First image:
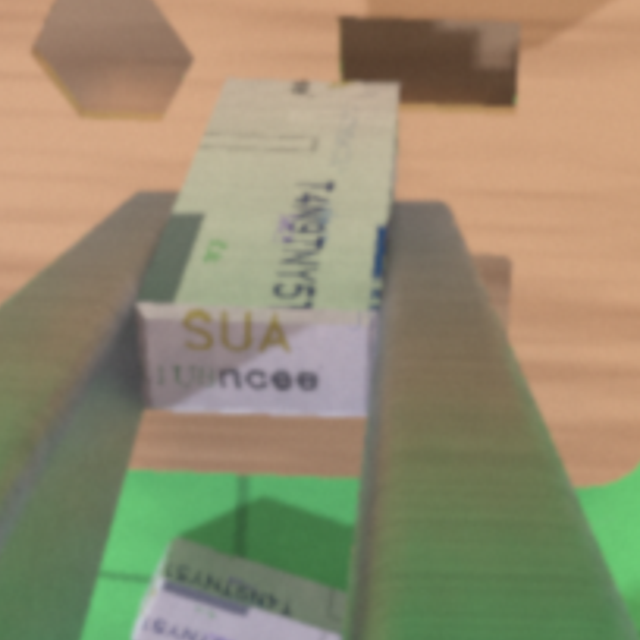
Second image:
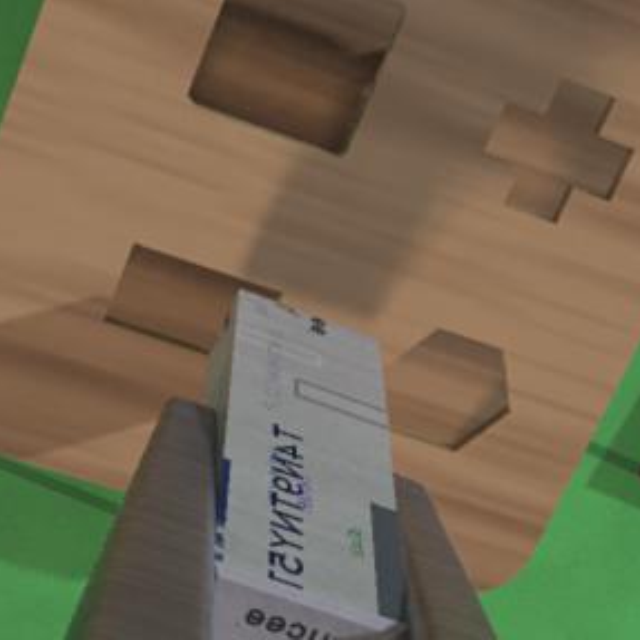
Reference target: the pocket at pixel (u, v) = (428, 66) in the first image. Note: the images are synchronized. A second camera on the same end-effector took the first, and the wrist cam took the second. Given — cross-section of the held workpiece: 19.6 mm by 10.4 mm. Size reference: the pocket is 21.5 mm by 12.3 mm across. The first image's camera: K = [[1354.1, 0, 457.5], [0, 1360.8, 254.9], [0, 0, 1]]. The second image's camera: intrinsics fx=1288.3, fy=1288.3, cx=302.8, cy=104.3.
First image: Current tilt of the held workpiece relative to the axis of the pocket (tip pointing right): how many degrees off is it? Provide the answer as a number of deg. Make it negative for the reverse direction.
-1

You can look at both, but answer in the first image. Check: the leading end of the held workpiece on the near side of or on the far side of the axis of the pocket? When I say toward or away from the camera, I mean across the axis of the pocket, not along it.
Far side

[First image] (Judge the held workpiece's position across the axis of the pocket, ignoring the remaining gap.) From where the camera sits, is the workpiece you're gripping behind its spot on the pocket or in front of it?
Behind

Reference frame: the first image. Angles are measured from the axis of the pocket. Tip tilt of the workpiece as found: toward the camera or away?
As found, the tip is tilted 6° away from the camera.

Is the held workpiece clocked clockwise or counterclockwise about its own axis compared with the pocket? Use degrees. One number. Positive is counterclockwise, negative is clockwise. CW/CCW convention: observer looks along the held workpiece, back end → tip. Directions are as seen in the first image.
-1
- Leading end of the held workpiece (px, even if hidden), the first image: (314, 120)
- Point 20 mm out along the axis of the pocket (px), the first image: (419, 149)
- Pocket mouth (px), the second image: (193, 307)
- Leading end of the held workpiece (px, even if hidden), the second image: (294, 342)
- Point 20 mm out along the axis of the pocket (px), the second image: (191, 378)
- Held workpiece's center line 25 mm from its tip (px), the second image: (292, 460)
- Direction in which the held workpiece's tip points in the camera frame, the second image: [0.00, -0.36, 0.93]
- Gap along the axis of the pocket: 8.1 mm
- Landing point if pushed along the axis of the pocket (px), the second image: (290, 315)
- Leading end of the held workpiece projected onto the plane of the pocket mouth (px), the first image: (322, 88)
